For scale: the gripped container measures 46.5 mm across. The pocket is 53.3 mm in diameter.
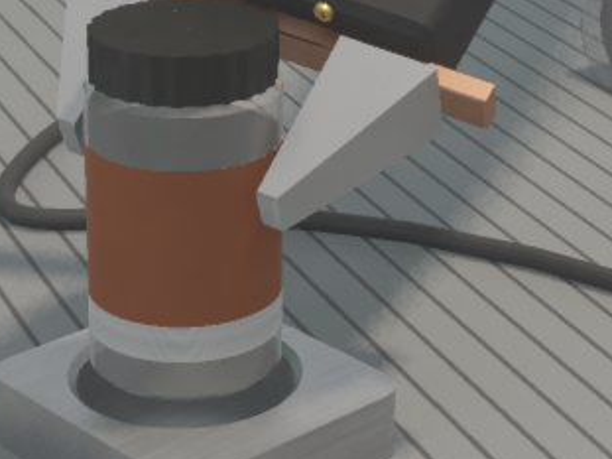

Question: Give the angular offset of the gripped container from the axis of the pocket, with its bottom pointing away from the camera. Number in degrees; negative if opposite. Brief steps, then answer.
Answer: If it were straight, the gripped container would be seen about 63° from end-on
It's seen about 63° from end-on
Its top leans 63 - 63 = 0°
So: 0
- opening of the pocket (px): (185, 371)
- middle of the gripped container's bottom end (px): (186, 359)
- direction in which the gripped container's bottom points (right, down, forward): [-0.03, 0.94, 0.34]
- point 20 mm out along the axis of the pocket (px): (184, 297)
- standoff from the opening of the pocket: 3.1 mm
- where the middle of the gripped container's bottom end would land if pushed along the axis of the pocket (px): (186, 370)
